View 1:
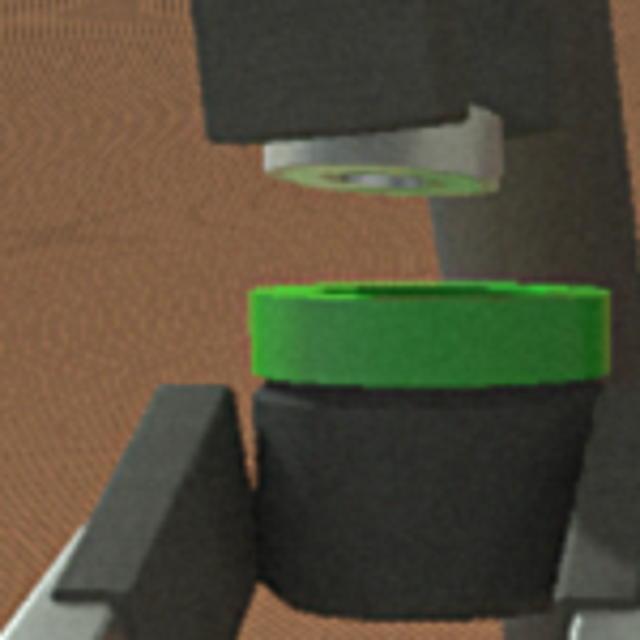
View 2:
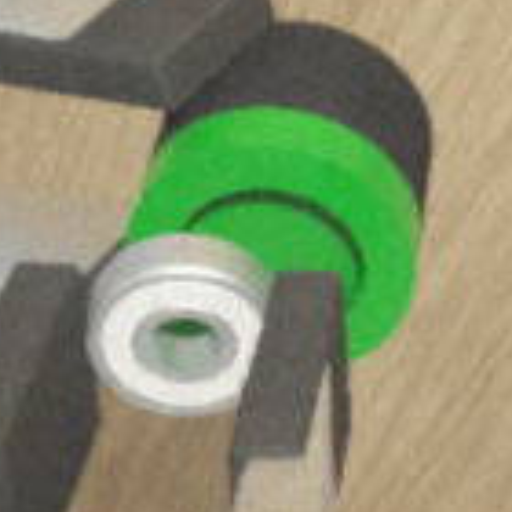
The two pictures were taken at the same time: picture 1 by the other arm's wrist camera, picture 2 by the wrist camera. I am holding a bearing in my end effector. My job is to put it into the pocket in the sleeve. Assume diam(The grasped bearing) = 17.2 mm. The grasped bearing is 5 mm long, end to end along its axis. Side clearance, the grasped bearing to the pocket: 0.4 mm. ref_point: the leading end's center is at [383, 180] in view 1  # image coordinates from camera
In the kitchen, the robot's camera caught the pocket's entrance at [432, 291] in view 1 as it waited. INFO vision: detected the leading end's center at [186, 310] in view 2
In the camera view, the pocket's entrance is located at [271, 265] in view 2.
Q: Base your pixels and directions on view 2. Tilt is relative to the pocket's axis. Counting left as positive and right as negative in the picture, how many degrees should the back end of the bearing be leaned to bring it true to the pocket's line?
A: 7°

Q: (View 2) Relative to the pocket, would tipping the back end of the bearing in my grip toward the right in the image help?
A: No

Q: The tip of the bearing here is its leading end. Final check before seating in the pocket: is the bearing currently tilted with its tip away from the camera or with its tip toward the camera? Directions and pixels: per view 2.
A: It is tilted with its tip 3° away from the camera.

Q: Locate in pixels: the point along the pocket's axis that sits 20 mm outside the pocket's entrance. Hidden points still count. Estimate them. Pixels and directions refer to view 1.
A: [429, 30]

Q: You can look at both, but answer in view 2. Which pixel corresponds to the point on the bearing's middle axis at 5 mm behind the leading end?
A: [184, 344]

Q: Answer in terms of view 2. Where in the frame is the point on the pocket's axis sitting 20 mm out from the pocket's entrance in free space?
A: [238, 405]

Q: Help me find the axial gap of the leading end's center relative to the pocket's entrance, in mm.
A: 8

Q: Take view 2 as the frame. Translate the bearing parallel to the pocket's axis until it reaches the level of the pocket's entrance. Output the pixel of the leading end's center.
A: [202, 253]

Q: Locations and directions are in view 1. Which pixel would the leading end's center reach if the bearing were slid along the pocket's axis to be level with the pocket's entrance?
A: [384, 294]

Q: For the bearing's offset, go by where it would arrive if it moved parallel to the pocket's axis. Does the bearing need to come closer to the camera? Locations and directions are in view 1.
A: No.

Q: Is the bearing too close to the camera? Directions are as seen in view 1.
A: Yes.

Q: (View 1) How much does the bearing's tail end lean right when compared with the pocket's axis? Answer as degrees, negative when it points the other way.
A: +3
